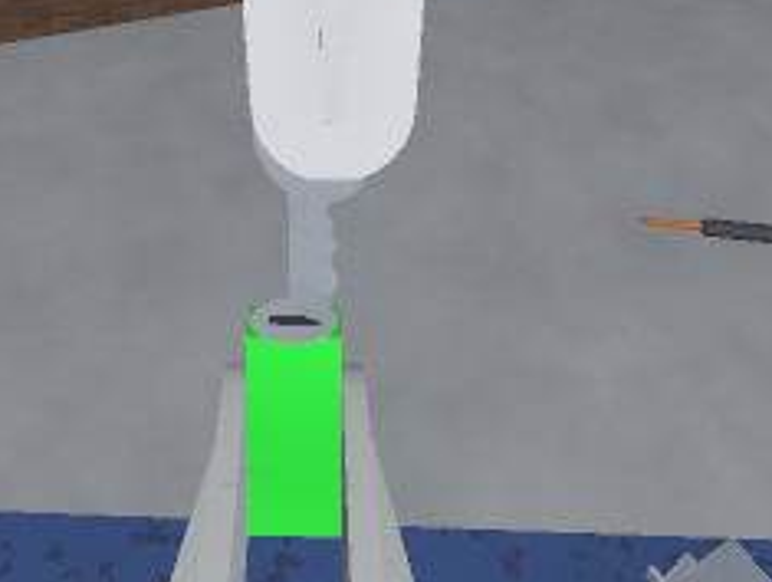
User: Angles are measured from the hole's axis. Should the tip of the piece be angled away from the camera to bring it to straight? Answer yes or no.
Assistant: no
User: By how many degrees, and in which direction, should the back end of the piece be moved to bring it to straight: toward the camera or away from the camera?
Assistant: 9.6°, away from the camera
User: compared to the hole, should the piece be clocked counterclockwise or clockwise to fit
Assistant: counterclockwise
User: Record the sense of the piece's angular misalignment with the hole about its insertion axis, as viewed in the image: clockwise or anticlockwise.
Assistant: clockwise
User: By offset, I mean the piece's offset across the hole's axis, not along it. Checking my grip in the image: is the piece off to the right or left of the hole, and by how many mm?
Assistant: Right, 3.3 mm
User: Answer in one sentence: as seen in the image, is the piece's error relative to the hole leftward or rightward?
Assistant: Its error is rightward.
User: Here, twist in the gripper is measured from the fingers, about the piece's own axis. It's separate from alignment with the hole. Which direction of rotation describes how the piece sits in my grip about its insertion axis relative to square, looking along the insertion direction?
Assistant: Clockwise
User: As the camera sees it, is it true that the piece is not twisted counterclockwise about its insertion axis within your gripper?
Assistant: Yes
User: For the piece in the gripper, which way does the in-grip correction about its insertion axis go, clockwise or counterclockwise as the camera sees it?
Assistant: counterclockwise
